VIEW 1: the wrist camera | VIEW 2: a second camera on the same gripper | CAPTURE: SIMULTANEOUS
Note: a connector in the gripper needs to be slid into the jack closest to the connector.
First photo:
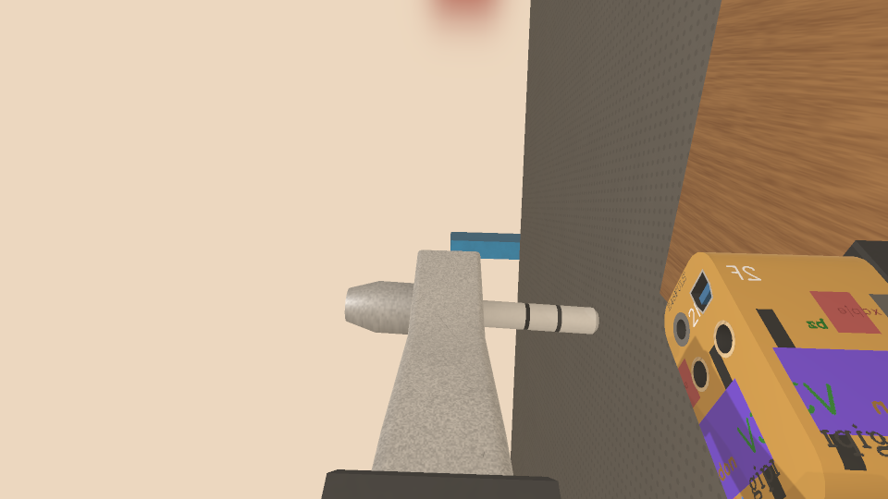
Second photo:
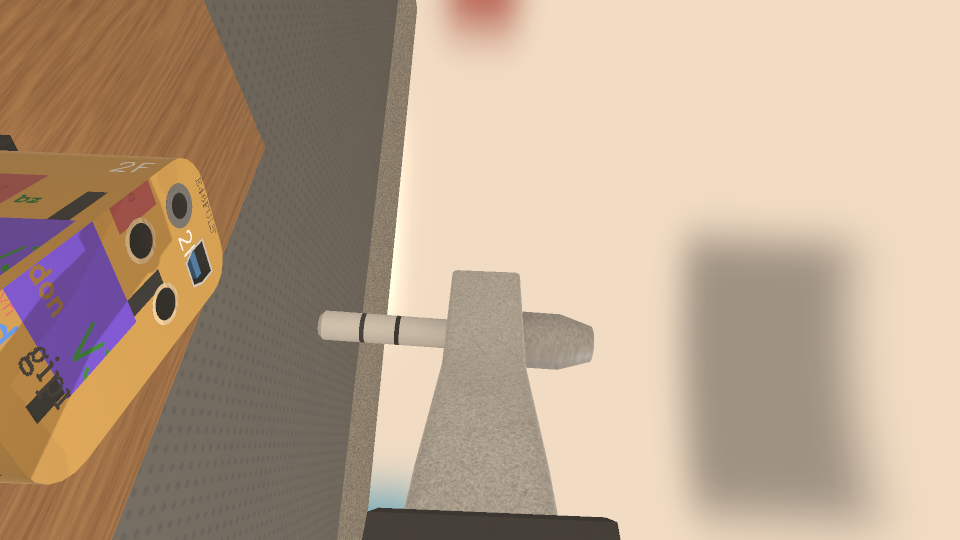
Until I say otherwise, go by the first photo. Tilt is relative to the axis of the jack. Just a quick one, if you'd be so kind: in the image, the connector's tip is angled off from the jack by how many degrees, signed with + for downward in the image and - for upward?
+1.9°
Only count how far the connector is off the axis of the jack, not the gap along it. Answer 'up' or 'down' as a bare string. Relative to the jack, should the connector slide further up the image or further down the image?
down
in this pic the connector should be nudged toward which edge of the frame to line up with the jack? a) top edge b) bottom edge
b
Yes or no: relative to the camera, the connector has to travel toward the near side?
No
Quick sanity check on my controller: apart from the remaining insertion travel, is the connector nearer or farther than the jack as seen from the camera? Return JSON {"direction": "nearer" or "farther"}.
{"direction": "nearer"}
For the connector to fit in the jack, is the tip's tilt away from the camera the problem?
Yes
